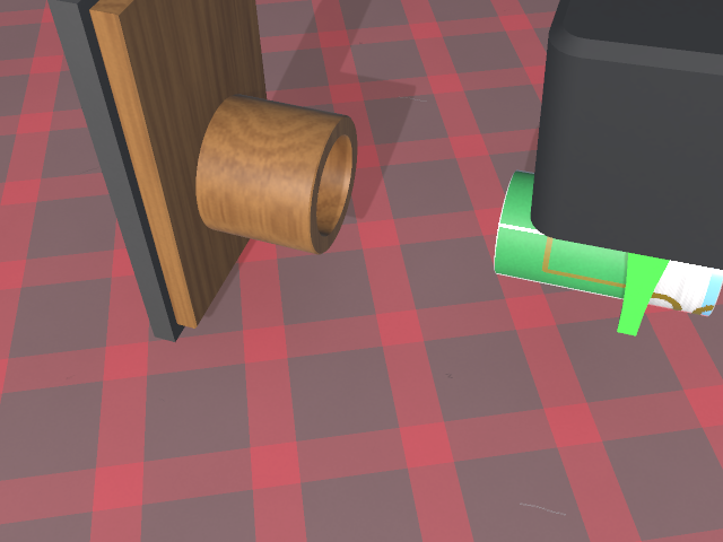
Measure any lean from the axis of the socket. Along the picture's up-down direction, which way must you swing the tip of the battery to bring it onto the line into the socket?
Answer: Upward
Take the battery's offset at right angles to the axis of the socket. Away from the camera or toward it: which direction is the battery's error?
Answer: Toward the camera.
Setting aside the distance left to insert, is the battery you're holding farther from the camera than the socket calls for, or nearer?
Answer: Nearer
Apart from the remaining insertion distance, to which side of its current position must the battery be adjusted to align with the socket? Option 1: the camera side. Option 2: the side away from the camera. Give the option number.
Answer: 2
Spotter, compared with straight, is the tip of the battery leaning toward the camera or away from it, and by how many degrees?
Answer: Away from the camera, 3.0°
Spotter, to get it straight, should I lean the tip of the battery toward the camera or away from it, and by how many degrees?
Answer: Toward the camera, 3.0°
